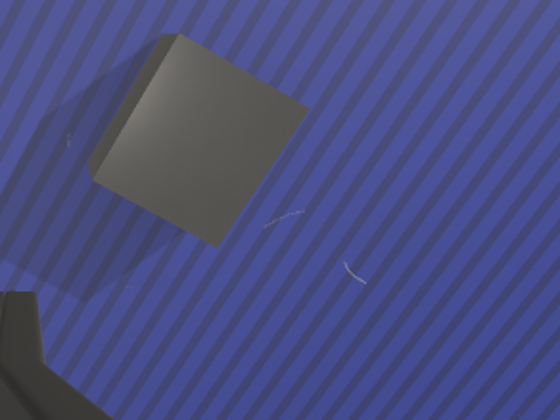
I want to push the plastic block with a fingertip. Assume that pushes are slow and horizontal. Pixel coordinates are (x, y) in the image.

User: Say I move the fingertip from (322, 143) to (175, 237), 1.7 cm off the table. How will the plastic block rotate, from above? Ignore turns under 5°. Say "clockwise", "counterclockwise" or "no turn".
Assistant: clockwise

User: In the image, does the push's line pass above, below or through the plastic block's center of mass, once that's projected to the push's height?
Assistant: Below it

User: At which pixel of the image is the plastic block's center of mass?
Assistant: (189, 137)

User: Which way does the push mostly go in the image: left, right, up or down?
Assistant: left
